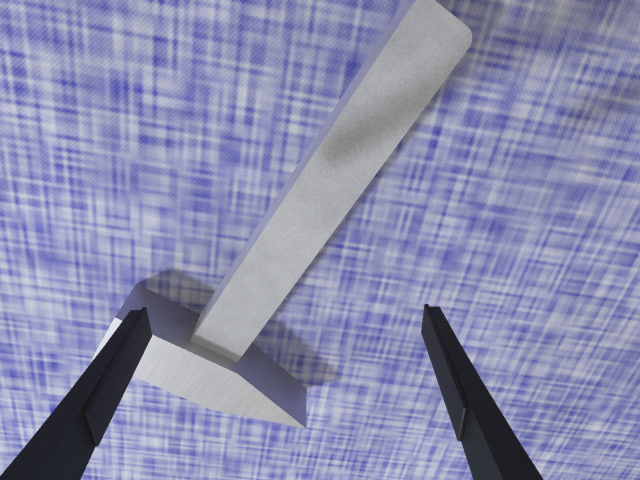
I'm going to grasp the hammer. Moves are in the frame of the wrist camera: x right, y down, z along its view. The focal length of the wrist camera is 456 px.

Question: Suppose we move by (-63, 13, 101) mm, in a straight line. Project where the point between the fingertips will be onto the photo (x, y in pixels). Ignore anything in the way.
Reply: (177, 310)

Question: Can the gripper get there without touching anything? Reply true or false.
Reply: false

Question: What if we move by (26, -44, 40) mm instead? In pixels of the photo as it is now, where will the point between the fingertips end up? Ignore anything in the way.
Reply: (363, 183)

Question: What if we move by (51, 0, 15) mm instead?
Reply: (448, 311)

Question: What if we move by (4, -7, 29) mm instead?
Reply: (304, 284)

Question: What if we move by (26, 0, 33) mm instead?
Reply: (364, 304)

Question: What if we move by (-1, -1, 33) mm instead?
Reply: (290, 302)

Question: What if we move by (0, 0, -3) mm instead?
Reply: (285, 321)

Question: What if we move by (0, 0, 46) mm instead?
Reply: (295, 299)
